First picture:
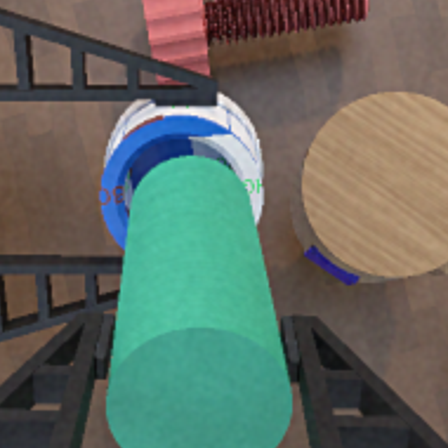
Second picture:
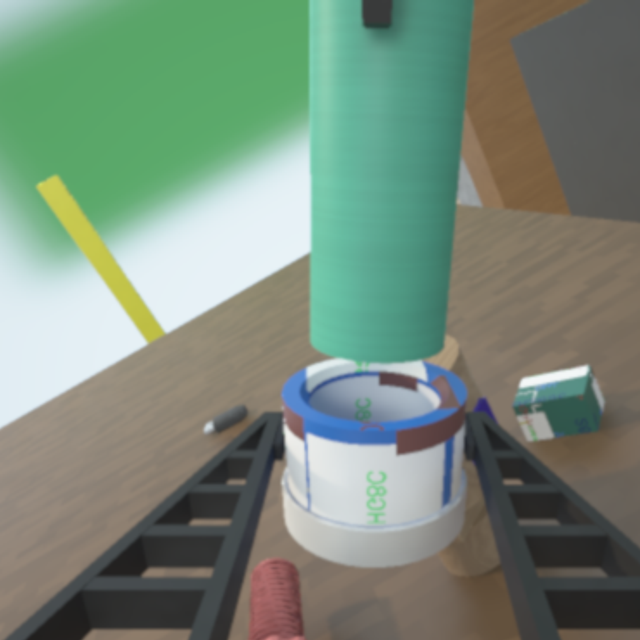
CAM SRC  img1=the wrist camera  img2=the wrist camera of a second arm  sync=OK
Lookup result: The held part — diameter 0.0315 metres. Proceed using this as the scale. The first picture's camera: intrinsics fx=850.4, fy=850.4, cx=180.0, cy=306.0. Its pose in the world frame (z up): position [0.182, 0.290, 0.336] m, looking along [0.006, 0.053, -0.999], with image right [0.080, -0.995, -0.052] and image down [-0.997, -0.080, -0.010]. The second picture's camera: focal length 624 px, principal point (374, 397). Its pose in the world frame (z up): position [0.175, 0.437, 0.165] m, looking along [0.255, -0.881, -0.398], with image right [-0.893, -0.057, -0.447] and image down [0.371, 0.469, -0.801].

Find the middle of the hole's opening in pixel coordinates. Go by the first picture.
(181, 198)
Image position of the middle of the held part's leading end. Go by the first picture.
(191, 214)
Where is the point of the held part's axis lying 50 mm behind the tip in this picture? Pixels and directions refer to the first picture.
(194, 306)
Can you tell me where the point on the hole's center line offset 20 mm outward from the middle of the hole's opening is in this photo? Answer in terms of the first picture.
(179, 224)
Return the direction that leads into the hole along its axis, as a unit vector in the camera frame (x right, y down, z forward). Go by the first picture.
[0.03, -0.44, 0.90]
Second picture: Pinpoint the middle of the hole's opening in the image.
(374, 388)
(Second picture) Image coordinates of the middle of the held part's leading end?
(377, 340)
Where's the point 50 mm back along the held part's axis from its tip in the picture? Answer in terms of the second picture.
(387, 106)
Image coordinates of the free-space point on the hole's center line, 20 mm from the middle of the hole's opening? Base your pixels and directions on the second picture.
(374, 307)
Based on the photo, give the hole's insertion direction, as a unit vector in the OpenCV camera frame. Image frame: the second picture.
[0.00, 0.91, 0.42]
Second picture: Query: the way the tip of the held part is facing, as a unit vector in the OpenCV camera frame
[-0.04, 0.92, 0.39]
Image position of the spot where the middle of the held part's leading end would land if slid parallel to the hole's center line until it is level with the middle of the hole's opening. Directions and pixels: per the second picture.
(377, 383)
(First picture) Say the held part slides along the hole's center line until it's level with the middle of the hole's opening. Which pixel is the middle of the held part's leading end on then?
(191, 200)
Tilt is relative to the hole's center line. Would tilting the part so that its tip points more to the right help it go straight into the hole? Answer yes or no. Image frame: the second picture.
yes
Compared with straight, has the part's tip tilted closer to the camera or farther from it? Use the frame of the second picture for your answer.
Closer to the camera.
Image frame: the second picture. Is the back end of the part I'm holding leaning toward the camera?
No.
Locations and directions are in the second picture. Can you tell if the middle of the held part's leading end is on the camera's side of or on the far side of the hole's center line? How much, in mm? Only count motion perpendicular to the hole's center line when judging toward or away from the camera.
Far side, 3 mm
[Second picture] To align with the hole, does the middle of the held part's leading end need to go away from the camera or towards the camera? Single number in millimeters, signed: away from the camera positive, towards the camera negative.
-3
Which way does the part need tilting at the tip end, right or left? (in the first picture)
Right
